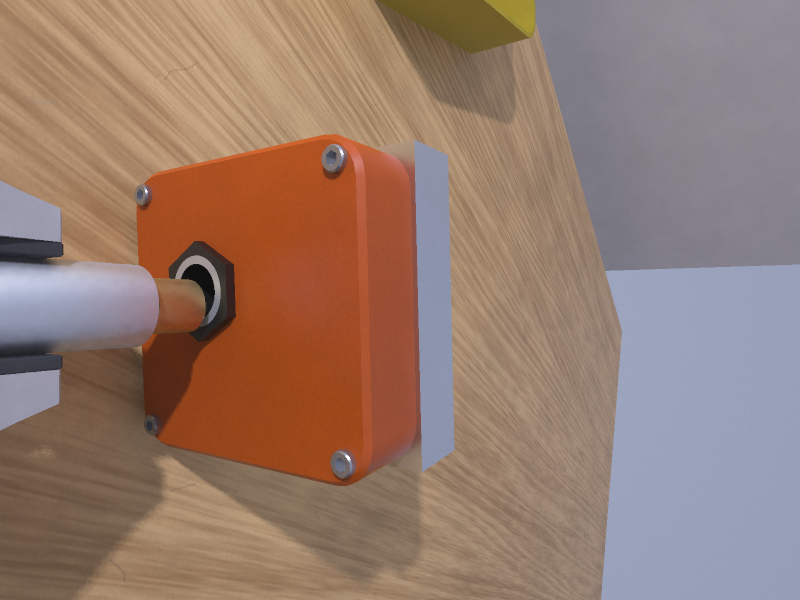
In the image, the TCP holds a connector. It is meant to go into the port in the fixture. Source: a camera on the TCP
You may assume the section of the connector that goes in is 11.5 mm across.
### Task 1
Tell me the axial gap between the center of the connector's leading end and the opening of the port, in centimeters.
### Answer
0.0
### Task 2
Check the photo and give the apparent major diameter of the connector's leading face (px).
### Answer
36
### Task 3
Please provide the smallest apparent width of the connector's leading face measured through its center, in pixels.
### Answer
23
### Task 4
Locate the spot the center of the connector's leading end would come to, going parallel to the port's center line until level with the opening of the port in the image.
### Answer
x=196, y=305
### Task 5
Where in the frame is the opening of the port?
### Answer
x=196, y=291
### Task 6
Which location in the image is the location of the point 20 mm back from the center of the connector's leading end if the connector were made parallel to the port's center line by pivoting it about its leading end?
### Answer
x=102, y=311
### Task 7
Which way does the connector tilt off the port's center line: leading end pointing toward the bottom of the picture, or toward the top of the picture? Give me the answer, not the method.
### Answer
Down
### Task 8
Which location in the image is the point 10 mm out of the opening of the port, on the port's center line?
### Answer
x=154, y=292
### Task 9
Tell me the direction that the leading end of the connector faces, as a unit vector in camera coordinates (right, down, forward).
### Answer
[0.51, 0.01, 0.86]
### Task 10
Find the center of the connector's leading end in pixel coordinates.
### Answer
x=194, y=306
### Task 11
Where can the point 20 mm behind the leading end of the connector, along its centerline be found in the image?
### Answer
x=103, y=305
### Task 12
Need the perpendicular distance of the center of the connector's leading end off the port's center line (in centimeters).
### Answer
0.3
